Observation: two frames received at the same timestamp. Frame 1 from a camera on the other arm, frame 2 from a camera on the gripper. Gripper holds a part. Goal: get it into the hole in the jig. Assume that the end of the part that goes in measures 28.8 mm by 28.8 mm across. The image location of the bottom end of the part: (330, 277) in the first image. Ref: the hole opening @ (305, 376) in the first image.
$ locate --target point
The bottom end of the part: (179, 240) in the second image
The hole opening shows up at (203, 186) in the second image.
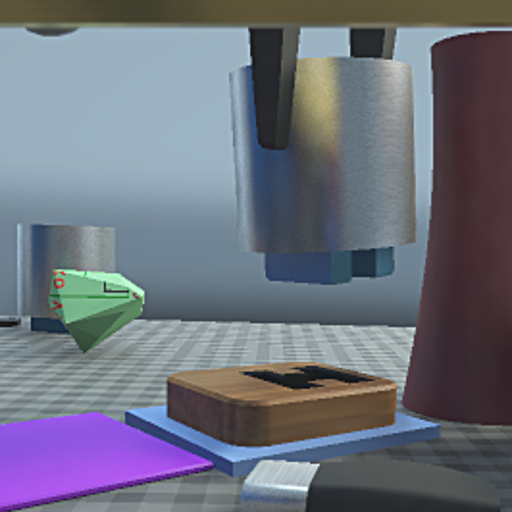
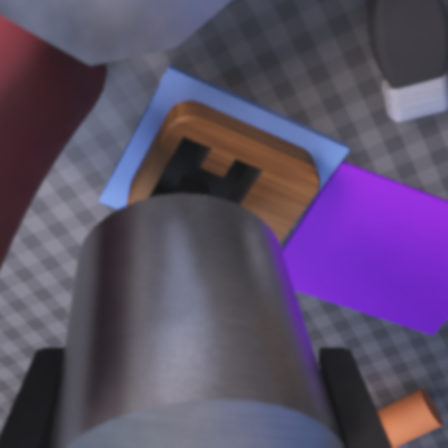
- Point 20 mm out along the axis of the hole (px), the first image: (308, 312)
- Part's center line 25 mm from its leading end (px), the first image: (326, 197)
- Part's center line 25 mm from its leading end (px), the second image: (186, 313)
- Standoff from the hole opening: 30.9 mm
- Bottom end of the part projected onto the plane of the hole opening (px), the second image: (182, 177)
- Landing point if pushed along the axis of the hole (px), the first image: (326, 374)
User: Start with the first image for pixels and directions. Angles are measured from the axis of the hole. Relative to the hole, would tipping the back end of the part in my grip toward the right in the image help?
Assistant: Yes
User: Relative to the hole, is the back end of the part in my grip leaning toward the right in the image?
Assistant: No
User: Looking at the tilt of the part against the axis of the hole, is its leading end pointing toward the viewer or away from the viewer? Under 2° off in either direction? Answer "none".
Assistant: Away
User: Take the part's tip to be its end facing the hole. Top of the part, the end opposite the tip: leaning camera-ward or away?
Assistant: Camera-ward
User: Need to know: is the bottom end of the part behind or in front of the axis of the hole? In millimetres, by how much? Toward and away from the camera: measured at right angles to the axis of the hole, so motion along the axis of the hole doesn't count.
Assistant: 5.3 mm behind
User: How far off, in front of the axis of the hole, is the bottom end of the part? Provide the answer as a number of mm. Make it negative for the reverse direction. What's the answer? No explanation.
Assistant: -5.3
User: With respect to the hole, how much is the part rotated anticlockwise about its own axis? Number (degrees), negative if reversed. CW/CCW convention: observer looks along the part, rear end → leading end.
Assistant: 8
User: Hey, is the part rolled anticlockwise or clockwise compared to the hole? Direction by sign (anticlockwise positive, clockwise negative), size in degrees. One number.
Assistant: 8
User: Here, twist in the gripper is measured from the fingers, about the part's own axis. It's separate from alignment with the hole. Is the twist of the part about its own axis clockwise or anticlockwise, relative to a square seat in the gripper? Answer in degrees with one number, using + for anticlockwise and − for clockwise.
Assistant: -19
